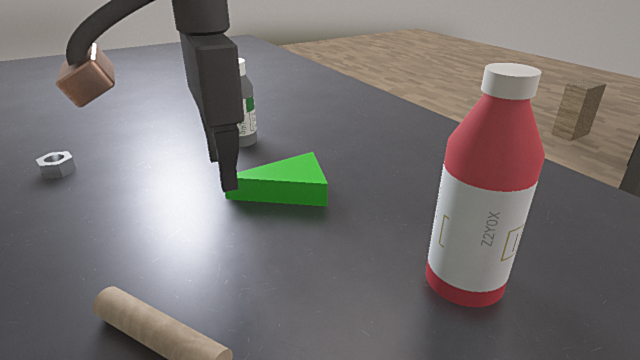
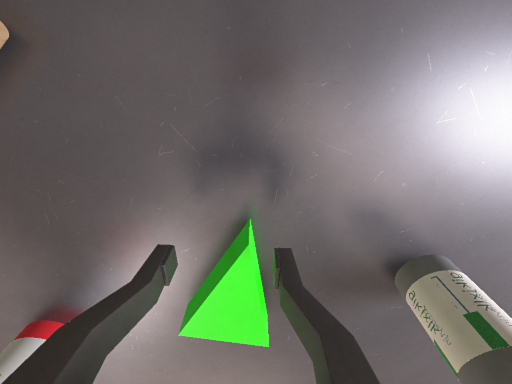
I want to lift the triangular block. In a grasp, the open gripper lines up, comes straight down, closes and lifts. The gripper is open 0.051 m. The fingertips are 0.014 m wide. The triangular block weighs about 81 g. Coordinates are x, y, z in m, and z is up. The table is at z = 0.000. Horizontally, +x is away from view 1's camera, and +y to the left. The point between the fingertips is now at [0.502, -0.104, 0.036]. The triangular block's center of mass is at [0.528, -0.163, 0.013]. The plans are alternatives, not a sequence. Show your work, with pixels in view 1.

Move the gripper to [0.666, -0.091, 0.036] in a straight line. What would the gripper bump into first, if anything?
Path of the gripper's tip: [223, 173] to [239, 111]
Height above the table: 0.036 m to 0.036 m
After 0.091 m, a finger hits the bottle at [228, 91].
Answer: The bottle

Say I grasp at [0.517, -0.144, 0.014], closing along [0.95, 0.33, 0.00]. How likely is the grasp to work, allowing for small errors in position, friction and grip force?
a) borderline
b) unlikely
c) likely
Open fingertips: [263, 173] and [275, 198]
Their height above the table: 0.014 m
Way in: clear.
The fingers overlap it by 0.012 m from their tips.
Width at the pads: 0.035 m
Once gripped, the pads press on it about 20° from head-on.
Weight: about 81 g
Center of mass: [288, 181], 0.021 m horizontally from the middle of where it's gripped
The pads can hold that.
Answer: c

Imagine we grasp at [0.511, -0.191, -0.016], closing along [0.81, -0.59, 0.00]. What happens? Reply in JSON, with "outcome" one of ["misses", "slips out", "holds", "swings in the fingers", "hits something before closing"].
Open fingertips: [300, 225] and [330, 202]
Their height above the table: -0.016 m
Way in: a finger hits the table at [294, 210].
Answer: {"outcome": "hits something before closing"}

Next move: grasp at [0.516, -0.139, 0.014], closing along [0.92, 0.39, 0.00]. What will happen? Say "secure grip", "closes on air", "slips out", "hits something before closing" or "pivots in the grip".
Open fingertips: [257, 174] and [271, 199]
Their height above the table: 0.014 m
Way in: clear.
The fingers overlap it by 0.012 m from their tips.
Width at the pads: 0.031 m
Once gripped, the pads press on it about 20° from head-on.
Weight: about 81 g
Center of mass: [288, 181], 0.026 m horizontally from the middle of where it's gripped
The pads can hold that.
Answer: secure grip

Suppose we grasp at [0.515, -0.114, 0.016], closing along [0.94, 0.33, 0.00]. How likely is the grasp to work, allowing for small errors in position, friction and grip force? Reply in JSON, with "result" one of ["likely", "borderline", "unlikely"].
Open fingertips: [234, 172] and [243, 197]
Their height above the table: 0.016 m
Way in: clear.
The fingers overlap it by 0.010 m from their tips.
Width at the pads: 0.015 m
Once gripped, the pads press on it about 20° from head-on.
Weight: about 81 g
Center of mass: [288, 181], 0.050 m horizontally from the middle of where it's gripped
The pads can hold that.
Answer: {"result": "likely"}
